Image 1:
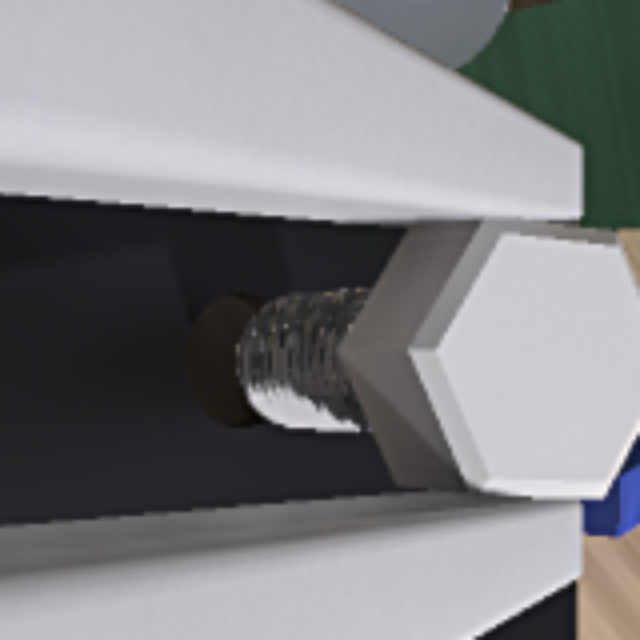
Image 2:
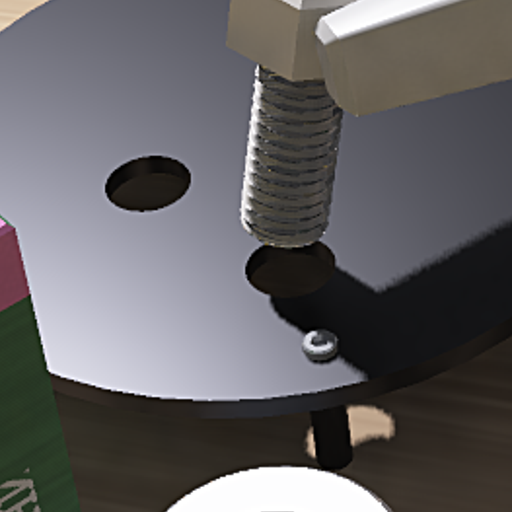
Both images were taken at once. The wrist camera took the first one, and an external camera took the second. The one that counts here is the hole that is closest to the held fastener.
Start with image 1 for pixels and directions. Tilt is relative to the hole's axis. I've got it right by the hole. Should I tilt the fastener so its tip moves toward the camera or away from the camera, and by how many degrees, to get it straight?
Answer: Tip toward the camera, 13°
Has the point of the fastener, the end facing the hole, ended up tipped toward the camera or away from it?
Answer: Away from it
